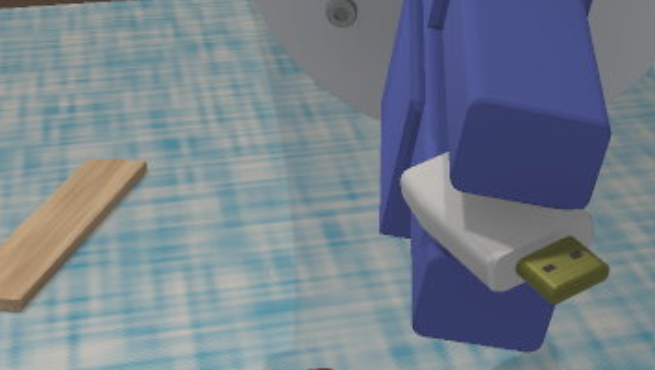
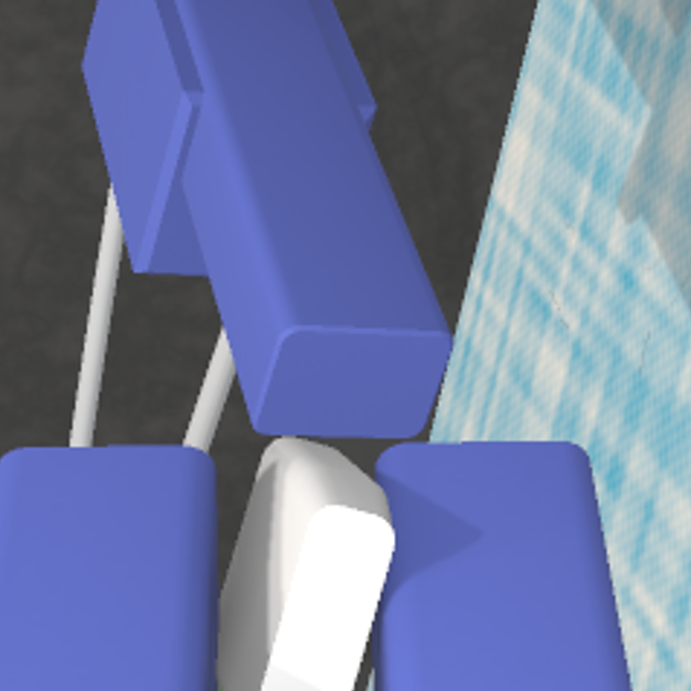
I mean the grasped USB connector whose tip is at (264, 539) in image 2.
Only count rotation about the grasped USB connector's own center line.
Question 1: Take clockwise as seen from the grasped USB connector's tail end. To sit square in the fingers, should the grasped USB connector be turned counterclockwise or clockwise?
counterclockwise

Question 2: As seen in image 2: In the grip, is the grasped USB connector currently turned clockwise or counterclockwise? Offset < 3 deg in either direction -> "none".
clockwise

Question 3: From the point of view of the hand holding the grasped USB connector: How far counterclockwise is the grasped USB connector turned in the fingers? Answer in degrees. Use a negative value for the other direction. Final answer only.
-16.8

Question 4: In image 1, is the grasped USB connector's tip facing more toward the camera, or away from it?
toward

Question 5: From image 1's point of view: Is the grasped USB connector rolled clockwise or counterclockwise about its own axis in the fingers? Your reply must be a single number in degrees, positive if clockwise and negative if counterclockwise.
-16.8
